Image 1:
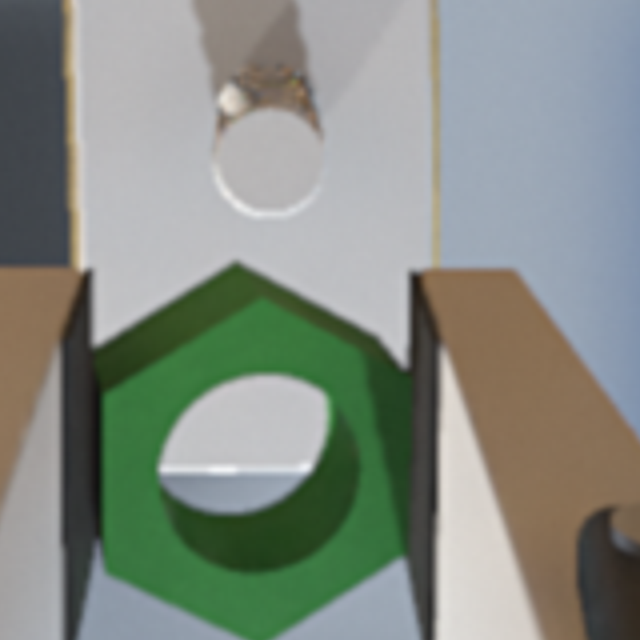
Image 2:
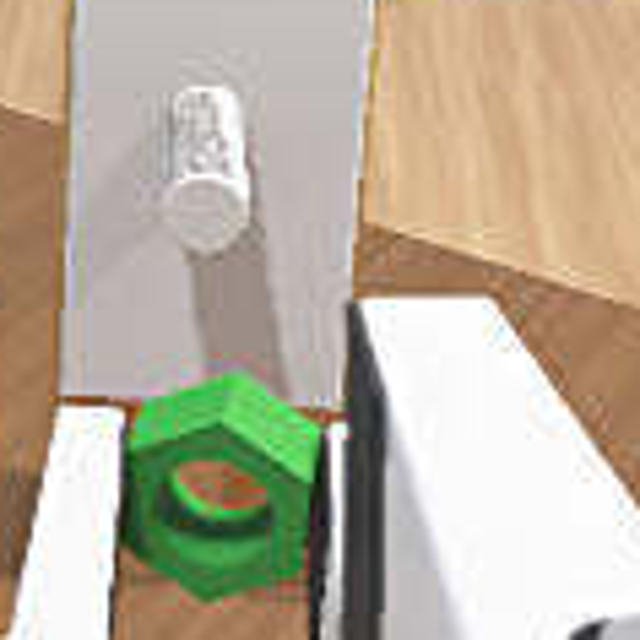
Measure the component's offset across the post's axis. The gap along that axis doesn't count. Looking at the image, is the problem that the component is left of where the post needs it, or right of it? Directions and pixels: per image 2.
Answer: It's right of it.
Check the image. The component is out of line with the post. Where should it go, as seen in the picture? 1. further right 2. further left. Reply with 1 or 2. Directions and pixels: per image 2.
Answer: 2
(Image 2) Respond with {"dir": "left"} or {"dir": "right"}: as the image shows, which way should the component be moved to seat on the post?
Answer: {"dir": "left"}
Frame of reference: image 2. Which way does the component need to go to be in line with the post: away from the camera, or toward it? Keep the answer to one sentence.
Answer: It needs to go away from the camera.
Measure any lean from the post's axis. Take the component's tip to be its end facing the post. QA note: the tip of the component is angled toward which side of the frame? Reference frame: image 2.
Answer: Right
